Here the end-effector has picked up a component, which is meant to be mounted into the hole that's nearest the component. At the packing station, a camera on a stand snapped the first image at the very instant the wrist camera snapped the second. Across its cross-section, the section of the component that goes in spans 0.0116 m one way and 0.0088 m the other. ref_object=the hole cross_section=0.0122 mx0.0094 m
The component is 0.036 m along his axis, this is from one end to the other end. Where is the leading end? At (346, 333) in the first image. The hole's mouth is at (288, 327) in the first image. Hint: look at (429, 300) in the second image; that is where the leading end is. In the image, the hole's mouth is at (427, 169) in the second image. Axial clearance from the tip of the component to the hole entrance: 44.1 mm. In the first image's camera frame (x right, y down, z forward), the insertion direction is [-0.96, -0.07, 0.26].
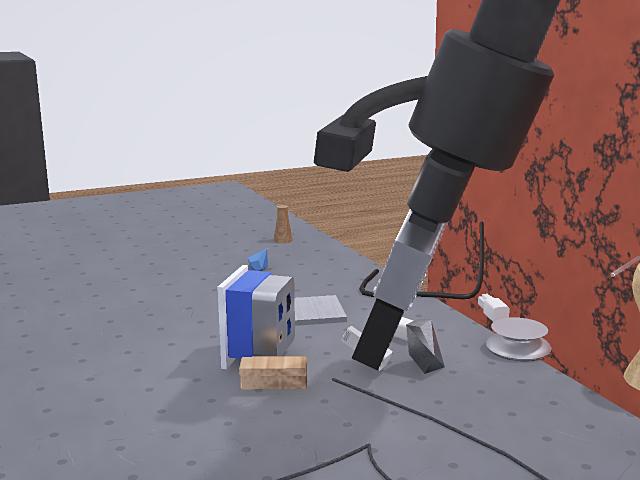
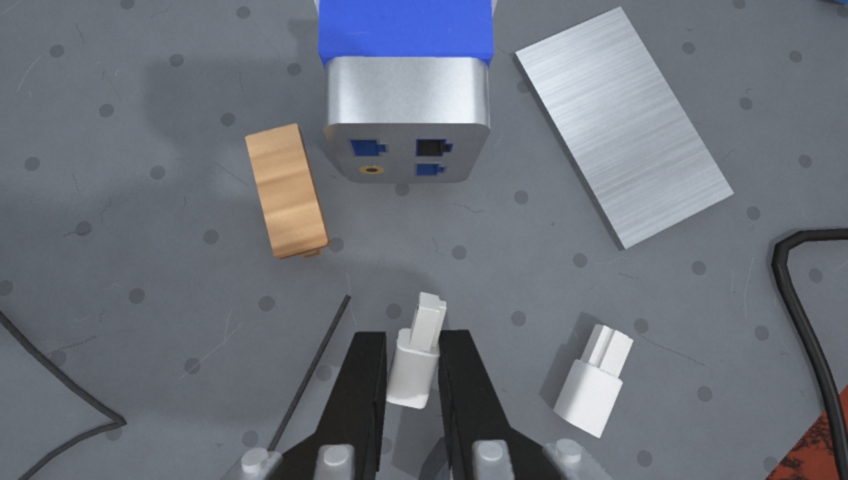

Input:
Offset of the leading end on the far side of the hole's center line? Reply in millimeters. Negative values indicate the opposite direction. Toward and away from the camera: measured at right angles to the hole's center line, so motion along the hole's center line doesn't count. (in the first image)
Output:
0.1

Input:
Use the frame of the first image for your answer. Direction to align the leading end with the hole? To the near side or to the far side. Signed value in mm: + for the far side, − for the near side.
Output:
-0.1

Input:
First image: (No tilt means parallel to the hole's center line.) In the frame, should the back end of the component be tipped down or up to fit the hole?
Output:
up

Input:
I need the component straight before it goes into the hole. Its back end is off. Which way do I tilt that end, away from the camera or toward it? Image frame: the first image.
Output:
Away from the camera.
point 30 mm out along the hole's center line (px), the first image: (327, 331)
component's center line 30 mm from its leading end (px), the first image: (379, 356)
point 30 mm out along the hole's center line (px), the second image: (428, 257)
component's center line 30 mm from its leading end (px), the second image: (409, 378)
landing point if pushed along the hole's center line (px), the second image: (427, 169)
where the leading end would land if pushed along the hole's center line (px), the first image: (288, 327)
